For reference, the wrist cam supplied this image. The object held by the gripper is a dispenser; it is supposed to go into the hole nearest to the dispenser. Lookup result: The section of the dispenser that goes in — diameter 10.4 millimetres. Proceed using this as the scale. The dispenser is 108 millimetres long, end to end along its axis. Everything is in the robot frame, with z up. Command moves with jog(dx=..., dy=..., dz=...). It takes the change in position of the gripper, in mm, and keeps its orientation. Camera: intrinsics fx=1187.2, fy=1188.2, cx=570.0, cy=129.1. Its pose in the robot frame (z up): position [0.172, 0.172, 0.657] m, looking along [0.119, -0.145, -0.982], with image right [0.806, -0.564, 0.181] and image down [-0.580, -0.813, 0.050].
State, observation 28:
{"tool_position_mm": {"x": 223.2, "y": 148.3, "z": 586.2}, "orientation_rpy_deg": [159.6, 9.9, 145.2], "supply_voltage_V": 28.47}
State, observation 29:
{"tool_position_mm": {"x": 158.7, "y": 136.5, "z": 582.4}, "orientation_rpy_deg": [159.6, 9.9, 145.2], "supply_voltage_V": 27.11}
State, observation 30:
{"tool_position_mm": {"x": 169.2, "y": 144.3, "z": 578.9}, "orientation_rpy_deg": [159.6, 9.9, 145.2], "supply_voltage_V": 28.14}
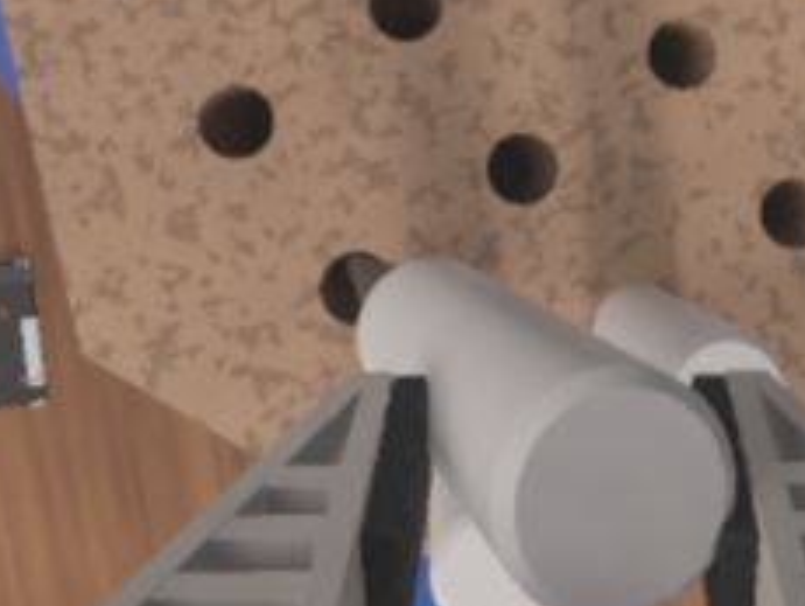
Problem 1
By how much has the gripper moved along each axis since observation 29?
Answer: {"x": 10.5, "y": 7.8, "z": -3.5}
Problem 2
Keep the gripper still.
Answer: jog(dx=0.0, dy=0.0, dz=0.0)
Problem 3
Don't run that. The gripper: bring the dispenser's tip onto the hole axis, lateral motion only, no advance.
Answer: jog(dx=-2.6, dy=-3.5, dz=0.4)
